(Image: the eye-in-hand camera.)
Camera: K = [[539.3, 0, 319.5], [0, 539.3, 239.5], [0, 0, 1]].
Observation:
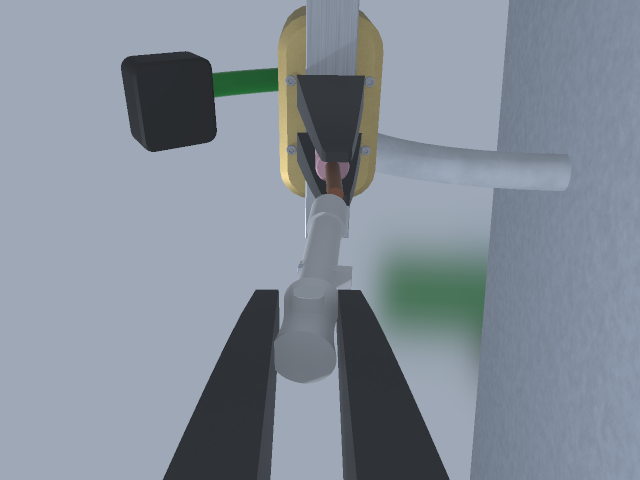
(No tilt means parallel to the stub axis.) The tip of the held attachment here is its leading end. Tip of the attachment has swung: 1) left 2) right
2
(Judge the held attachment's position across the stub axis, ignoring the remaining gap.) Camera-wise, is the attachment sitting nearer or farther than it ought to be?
nearer
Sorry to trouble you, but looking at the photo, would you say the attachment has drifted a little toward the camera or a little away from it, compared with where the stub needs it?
toward
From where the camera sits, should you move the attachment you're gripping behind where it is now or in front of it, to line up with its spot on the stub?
Behind
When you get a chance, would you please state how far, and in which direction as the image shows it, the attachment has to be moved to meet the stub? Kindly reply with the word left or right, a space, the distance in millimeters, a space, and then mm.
right 2.2 mm
